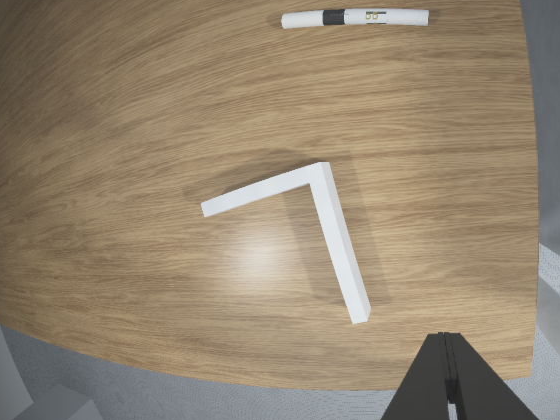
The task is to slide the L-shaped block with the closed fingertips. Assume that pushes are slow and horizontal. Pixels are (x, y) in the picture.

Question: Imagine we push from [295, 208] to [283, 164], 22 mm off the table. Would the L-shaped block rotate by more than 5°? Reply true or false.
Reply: false
